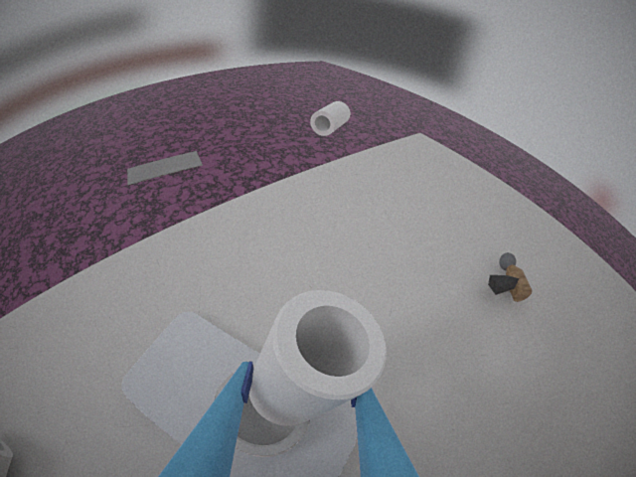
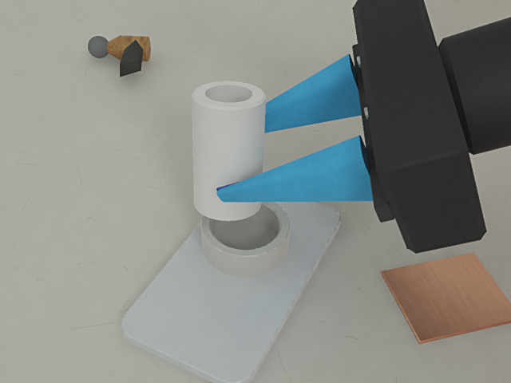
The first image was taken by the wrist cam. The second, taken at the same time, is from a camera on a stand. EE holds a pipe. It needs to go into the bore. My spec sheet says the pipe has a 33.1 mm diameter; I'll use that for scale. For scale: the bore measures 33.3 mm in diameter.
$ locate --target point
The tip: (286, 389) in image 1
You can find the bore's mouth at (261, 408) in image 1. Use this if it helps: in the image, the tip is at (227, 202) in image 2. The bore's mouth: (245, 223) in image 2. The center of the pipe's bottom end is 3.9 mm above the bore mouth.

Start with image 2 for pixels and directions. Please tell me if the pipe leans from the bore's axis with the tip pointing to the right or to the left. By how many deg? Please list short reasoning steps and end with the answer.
Tip at (227, 202)
50 mm back along its center line: (228, 108)
If it were straight, that would be at (226, 118)
The difference has a component of 2.4 px to the right
At about 2.25 px/mm, that's 2.4 / 2.25 = 1.1 mm
Its upper end leans asin(1.1 / 50) = 1° that way, so its tip points to the left
Answer: Left, 1°
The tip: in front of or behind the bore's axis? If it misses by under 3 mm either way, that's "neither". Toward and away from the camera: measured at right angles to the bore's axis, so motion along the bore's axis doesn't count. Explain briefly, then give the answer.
Tip at (227, 202), bore at (245, 223)
Gap along the axis ≈ 3.9 mm
Pushed straight in, it lands at (227, 208)
Its miss has a component of 15.2 px away from the viewer
Scale that way ≈ 1.42 px/mm
Offset = 15.2 / 1.42 = 10.7 mm
Answer: Behind
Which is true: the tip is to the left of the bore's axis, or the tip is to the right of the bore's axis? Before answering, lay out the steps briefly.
Tip at (227, 202), bore at (245, 223)
Gap along the axis ≈ 3.9 mm
Pushed straight in, it lands at (227, 208)
Its miss has a component of 17.5 px to the left
Scale that way ≈ 2.04 px/mm
Offset = 17.5 / 2.04 = 8.6 mm
Answer: Left
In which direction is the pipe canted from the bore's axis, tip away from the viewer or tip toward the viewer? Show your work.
Tip at (227, 202)
50 mm back along its center line: (228, 108)
If it were straight, that would be at (226, 118)
The difference has a component of 12.4 px away from the viewer
At about 1.29 px/mm, that's 12.4 / 1.29 = 9.6 mm
Its upper end leans asin(9.6 / 50) = 11° that way, so its tip points toward the viewer
Answer: Toward
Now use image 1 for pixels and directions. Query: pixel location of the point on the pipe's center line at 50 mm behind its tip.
(325, 348)
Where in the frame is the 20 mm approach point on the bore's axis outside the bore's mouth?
(258, 398)
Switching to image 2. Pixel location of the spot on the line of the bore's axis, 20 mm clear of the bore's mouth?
(245, 192)
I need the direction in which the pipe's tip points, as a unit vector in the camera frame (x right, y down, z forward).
[-0.03, 0.86, 0.51]
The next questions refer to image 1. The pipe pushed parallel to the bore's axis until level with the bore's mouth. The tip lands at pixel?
(286, 391)
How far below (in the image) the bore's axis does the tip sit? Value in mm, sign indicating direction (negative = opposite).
-9.0
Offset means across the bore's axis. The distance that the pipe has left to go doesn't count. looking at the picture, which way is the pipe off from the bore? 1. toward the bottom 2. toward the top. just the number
2
